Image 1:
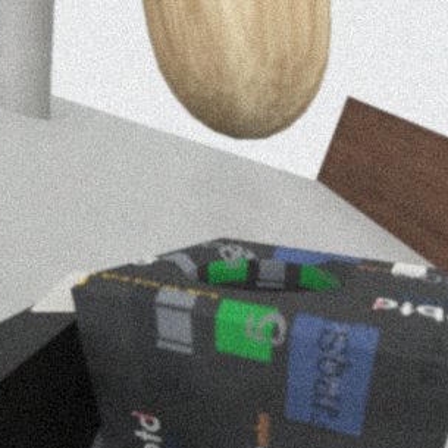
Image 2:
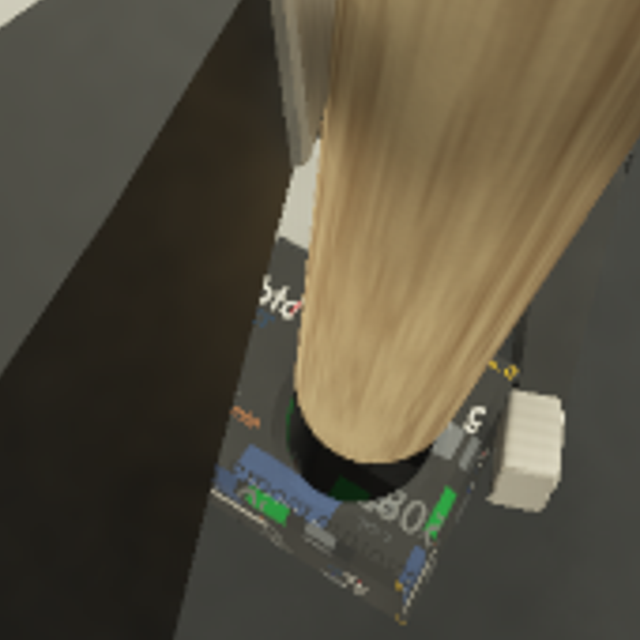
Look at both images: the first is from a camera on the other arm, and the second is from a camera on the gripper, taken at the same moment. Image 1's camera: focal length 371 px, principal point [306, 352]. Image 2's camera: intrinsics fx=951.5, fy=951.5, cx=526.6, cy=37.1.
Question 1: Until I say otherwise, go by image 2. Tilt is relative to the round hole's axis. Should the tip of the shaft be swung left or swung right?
It should be swung right.

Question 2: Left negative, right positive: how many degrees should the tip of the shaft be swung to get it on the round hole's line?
7°

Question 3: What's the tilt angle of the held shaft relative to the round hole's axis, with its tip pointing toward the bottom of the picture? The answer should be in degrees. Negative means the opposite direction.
-1

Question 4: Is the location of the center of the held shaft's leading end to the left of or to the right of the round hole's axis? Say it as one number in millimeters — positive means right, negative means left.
2.6

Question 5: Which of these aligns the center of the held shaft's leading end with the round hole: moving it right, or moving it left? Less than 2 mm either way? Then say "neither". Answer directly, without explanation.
Left

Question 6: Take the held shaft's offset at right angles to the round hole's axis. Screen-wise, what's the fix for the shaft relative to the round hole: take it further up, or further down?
Take it further up on the screen.

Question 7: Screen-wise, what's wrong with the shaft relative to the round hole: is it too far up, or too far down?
It's too far down on the screen.
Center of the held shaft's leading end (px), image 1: [252, 139]
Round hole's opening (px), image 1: [266, 265]
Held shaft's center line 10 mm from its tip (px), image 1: [243, 53]
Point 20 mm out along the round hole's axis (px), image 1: [270, 125]
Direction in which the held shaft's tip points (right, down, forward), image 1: [0.04, 0.89, 0.45]
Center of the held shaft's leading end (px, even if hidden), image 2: [373, 393]
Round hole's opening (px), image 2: [362, 417]
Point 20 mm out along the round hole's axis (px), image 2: [356, 382]
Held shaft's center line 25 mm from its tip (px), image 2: [392, 342]
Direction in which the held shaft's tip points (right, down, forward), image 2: [-0.22, 0.56, 0.80]
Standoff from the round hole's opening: 18.1 mm
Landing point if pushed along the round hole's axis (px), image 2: [376, 424]
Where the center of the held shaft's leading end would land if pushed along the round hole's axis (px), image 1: [250, 262]
